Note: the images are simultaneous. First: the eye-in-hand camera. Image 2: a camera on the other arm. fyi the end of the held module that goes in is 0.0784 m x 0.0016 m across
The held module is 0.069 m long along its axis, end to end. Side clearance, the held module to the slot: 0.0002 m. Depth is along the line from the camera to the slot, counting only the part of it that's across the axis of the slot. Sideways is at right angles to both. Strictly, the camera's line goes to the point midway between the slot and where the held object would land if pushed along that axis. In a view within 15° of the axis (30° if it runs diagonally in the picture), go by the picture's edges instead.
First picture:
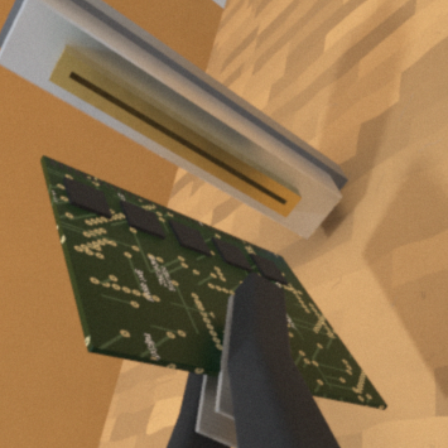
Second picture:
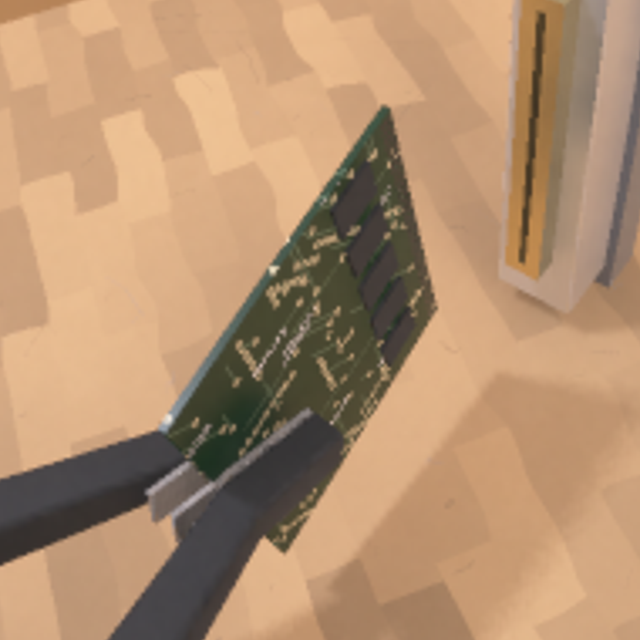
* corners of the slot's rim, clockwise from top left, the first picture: (76, 73), (284, 199), (281, 203), (73, 79)
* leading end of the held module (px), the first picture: (181, 215)
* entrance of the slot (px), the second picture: (531, 152)

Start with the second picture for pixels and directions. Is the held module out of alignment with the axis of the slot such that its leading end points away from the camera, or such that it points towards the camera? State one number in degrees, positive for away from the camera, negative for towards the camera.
-7

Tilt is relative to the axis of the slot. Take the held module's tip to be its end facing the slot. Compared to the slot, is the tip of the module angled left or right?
Left.

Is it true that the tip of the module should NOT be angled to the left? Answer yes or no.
yes
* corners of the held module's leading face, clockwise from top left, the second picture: (384, 109), (392, 112), (437, 305), (431, 302)
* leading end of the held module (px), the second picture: (414, 221)
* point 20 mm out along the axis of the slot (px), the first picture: (196, 173)

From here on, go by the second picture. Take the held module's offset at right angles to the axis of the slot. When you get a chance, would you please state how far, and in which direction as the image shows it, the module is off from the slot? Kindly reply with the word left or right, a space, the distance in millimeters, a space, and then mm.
left 9 mm

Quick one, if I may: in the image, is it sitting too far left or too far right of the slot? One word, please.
left
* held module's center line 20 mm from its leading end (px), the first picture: (202, 254)
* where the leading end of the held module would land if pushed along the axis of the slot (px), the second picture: (496, 134)
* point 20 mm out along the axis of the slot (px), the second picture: (482, 207)
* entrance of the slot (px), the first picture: (191, 146)
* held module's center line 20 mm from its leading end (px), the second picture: (365, 297)
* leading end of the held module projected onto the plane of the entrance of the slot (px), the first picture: (174, 168)
